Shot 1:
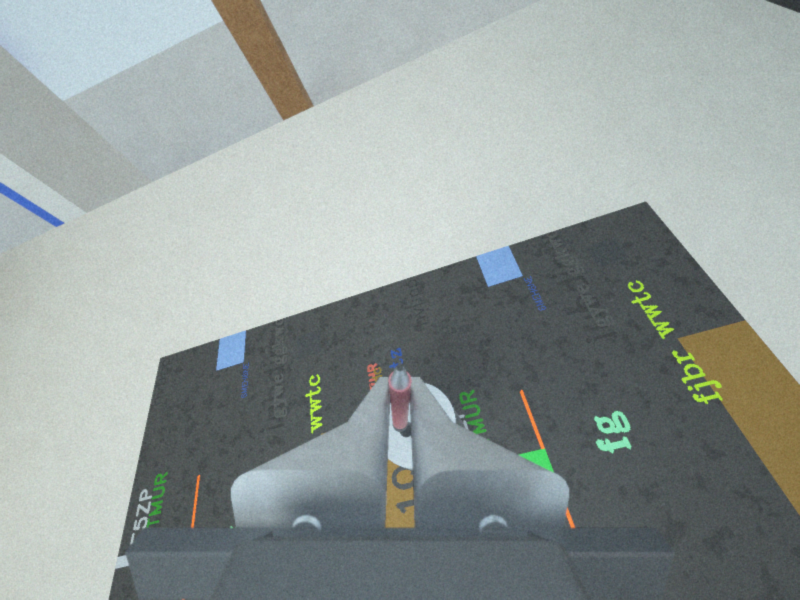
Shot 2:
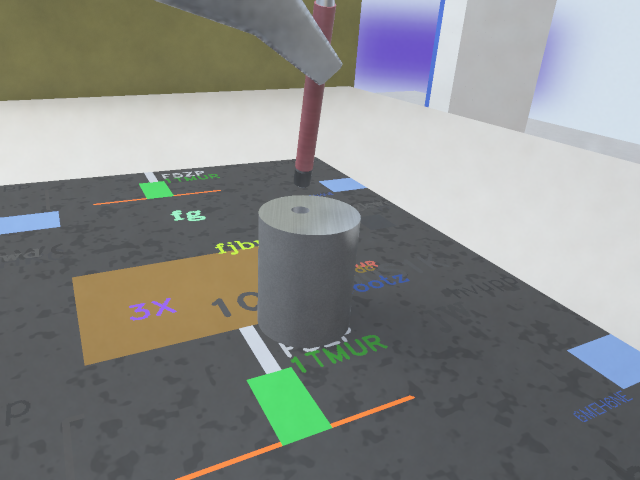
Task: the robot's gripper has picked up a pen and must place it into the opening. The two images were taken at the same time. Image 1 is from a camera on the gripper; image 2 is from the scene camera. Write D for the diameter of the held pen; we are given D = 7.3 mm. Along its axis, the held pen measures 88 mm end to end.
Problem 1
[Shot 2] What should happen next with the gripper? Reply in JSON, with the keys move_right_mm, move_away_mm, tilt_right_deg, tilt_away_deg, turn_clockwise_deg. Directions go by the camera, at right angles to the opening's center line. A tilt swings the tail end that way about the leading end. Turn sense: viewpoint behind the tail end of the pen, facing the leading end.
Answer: {"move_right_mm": 0.0, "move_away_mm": -0.1, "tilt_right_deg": -4, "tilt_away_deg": 16, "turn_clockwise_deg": 0}
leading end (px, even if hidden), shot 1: (399, 424)
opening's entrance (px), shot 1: (406, 429)
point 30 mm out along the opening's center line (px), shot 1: (389, 416)
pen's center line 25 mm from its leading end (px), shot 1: (399, 413)
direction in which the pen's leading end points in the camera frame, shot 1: [0.00, 0.50, 0.86]
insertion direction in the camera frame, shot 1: [0.28, 0.49, 0.83]
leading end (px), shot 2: (301, 184)
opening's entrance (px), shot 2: (300, 210)
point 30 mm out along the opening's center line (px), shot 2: (303, 141)
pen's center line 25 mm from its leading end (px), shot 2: (308, 131)
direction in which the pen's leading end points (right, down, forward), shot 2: [-0.12, 0.74, 0.66]
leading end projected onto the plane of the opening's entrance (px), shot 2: (300, 209)
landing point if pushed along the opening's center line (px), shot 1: (406, 429)
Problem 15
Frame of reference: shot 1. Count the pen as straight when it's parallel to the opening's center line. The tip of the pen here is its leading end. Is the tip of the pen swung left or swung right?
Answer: It's swung left.
